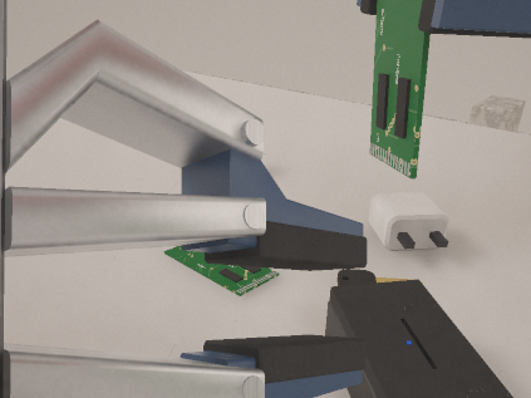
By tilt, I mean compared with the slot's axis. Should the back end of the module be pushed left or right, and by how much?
Right, 4.8°

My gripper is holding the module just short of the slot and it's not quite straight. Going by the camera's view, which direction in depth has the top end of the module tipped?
Away from the camera

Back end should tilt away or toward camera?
toward

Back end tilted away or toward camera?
away

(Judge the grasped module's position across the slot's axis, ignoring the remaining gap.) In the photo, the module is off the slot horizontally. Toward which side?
The left side

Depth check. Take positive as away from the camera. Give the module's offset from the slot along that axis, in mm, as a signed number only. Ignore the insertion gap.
-8.8
